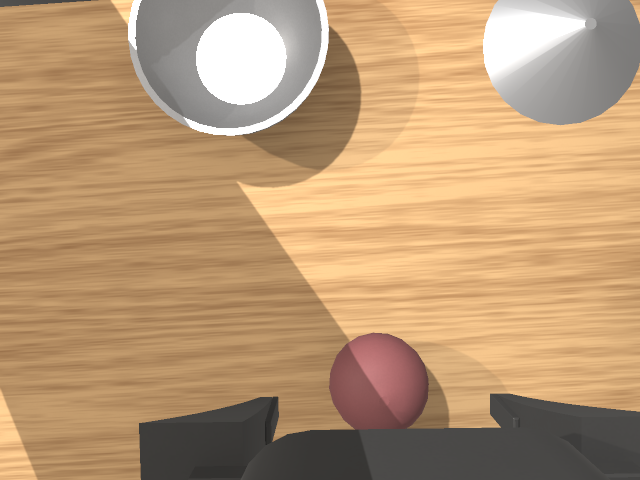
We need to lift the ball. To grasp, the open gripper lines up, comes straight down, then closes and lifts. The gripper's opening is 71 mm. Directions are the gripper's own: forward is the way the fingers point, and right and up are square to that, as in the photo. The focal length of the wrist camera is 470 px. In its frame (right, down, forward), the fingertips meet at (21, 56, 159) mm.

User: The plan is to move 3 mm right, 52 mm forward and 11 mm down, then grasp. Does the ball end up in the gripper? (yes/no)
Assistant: yes
